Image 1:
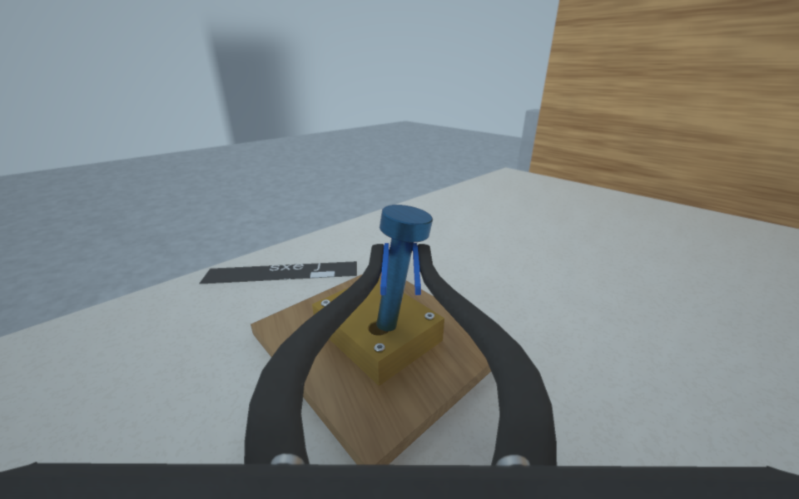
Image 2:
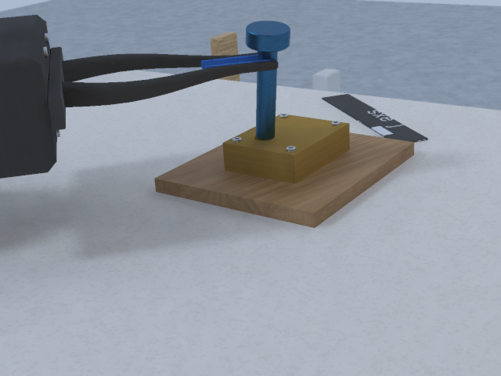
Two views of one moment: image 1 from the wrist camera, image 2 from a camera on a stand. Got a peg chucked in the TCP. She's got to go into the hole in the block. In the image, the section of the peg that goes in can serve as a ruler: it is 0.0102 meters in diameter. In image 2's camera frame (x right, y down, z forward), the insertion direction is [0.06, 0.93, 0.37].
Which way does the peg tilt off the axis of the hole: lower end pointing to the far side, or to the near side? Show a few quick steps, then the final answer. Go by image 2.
If it were straight, the peg would be seen about 72° from end-on
It's seen about 63° from end-on
Its back end leans 72 - 63 = 9° to the near side, so its lower end points to the far side
=> Far side
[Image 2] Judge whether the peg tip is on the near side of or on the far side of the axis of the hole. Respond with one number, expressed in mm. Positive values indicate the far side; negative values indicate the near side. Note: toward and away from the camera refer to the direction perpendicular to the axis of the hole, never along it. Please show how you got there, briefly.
Image 2: lower end at (265, 135), hole at (263, 137)
Image 1: lower end at (386, 324), hole at (378, 327)
Let g be the gap along the axis, d the offset away from image 2's camera, and s the offset to the right in image 2
s ≈ 0.8 mm
In image 2 it looks 0.7 mm out along the axis: 0.95 g + 0.32 d = 0.7
In image 1 it looks 3.8 mm across the axis (right is positive): -0.96 d + 0.29 s = 3.8
Solving: g = 2.0 mm, d = -3.7 mm
=> -3.7
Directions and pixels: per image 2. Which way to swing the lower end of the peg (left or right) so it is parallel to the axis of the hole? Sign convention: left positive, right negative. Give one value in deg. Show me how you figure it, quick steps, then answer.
Lower end at (265, 135)
50 mm back along its center line: (267, 46)
If it were straight, that would be at (260, 41)
The difference has a component of 7.1 px right
At about 1.99 px/mm, that's 7.1 / 1.99 = 3.6 mm
Its back end leans asin(3.6 / 50) = 4° that way, so its lower end points left
=> -4
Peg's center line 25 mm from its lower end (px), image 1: (394, 282)
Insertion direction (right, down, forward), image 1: [0.00, 0.88, 0.47]
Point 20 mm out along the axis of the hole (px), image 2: (261, 100)
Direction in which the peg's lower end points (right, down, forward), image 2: [-0.01, 0.86, 0.51]
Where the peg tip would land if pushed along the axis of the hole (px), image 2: (265, 139)
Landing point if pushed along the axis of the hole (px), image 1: (386, 327)
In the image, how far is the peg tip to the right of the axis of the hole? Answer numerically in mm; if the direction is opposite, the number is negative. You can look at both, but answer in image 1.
+3.8
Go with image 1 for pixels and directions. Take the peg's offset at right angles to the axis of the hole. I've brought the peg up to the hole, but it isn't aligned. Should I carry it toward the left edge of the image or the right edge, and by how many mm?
The left edge, 3.8 mm
